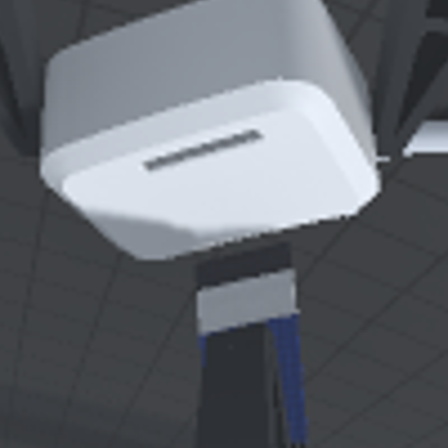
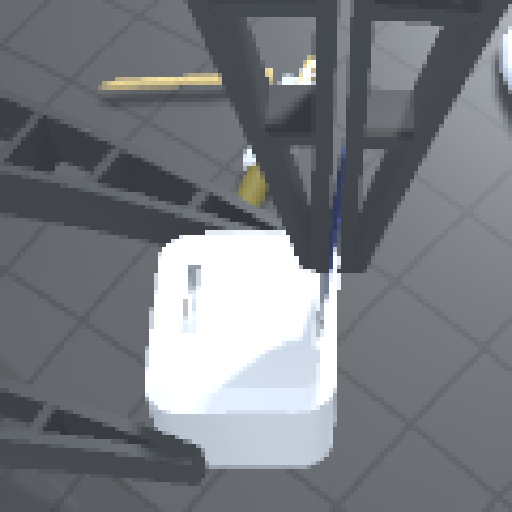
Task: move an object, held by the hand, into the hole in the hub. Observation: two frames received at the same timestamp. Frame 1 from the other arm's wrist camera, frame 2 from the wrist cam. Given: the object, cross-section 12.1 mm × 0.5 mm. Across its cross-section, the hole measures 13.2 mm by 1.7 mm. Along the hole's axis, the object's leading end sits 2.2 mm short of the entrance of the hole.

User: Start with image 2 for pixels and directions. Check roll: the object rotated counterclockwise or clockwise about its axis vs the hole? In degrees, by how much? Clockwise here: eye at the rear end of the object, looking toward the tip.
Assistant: Clockwise, 0.8°
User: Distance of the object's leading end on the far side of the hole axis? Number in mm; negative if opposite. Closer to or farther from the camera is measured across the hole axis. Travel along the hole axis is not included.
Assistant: -5
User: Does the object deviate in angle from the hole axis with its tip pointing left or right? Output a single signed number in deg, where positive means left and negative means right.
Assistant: 4.1
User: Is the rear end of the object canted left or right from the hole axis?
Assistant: Right
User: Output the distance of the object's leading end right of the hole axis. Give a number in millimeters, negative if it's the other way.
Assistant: 18
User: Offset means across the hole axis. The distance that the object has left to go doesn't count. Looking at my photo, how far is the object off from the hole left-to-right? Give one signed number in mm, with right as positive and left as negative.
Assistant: +18 mm
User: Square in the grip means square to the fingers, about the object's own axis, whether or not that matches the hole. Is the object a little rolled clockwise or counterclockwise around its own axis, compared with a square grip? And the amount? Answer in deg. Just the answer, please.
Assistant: 0.0°
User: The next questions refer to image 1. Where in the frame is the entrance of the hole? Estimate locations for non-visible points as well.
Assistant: (200, 152)
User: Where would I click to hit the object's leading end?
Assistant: (242, 253)
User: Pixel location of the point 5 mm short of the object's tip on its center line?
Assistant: (244, 288)
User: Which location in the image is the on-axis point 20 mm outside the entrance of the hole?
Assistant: (204, 303)
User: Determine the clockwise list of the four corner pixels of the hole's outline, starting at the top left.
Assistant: (140, 165), (255, 131), (262, 140), (147, 173)
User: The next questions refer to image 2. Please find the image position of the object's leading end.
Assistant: (321, 305)
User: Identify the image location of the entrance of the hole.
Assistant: (190, 297)
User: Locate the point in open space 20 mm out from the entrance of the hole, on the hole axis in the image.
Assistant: (174, 206)
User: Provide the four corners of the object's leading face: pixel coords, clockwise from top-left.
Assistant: (320, 273), (324, 273), (321, 338), (317, 338)
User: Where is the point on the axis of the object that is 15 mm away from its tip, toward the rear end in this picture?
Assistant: (331, 236)
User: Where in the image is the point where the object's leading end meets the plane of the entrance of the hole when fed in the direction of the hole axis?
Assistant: (320, 314)
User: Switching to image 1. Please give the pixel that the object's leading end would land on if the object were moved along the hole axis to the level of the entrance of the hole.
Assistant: (241, 239)
